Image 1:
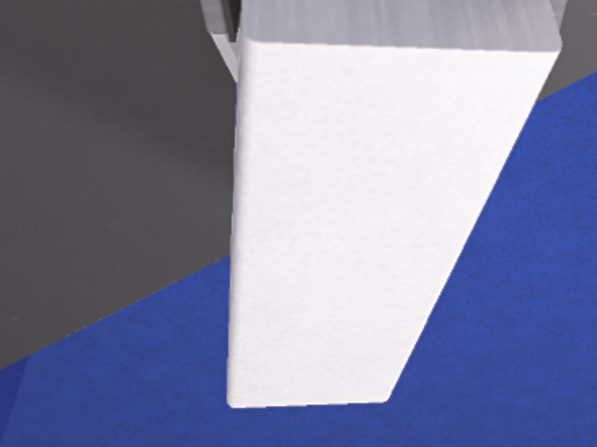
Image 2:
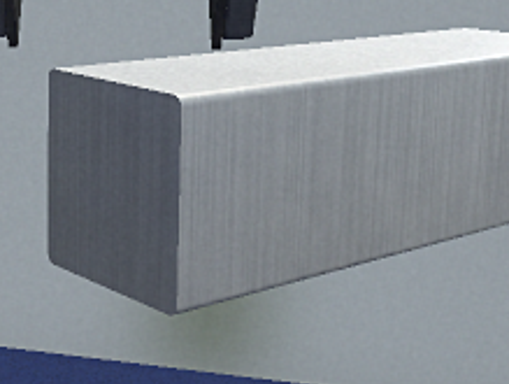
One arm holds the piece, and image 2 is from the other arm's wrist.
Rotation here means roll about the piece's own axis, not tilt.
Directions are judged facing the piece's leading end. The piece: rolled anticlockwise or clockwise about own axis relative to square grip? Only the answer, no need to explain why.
clockwise
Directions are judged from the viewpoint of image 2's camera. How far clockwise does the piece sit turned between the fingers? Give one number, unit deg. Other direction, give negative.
5.9
